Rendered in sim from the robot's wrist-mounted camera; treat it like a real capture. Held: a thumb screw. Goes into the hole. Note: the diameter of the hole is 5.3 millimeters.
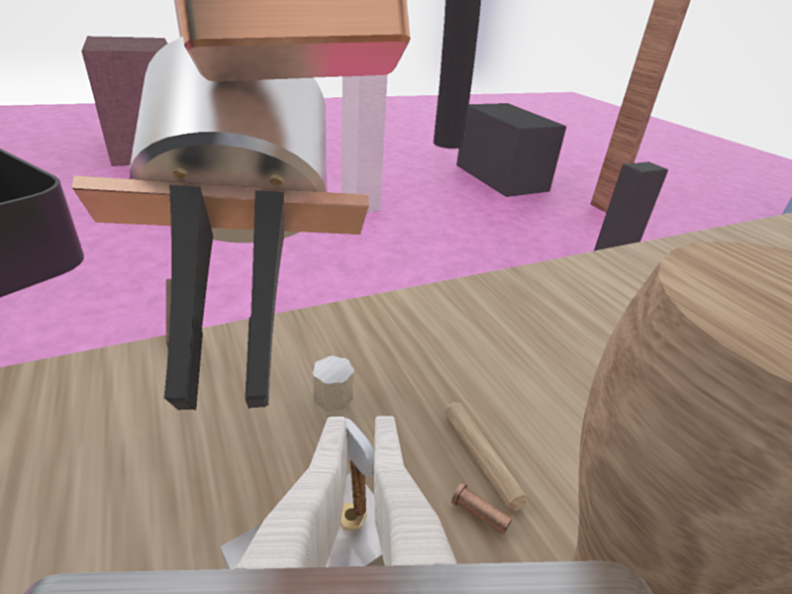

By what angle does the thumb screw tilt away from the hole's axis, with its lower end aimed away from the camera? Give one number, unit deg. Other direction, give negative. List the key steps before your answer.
Lower end at (360, 510)
30 mm back along its center line: (357, 458)
If it were straight, that would be at (362, 458)
The difference has a component of 0.0 px closer to the camera
At about 2.46 px/mm, that's 0.0 / 2.46 = 0.0 mm
Its top leans asin(0.0 / 30) = 0° that way
=> 0

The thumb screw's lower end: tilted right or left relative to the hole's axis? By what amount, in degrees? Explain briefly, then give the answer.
Lower end at (360, 510)
30 mm back along its center line: (357, 458)
If it were straight, that would be at (362, 458)
The difference has a component of 5.4 px left
At about 2.95 px/mm, that's 5.4 / 2.95 = 1.8 mm
Its top leans asin(1.8 / 30) = 3° that way, so its lower end points right
=> 3° right

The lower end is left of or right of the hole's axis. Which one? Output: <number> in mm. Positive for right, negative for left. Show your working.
Lower end at (360, 510), hole at (351, 514)
Gap along the axis ≈ 2.8 mm
Pushed straight in, it lands at (359, 514)
Its miss has a component of 8.5 px right
Scale that way ≈ 2.66 px/mm
Offset = 8.5 / 2.66 = 3.2 mm
=> 3.2
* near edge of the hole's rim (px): (351, 520)
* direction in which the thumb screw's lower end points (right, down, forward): [-0.01, 0.83, 0.56]
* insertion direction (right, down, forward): [-0.07, 0.83, 0.55]
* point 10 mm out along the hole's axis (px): (351, 498)
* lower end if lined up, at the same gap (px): (351, 510)
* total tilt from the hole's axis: 4°
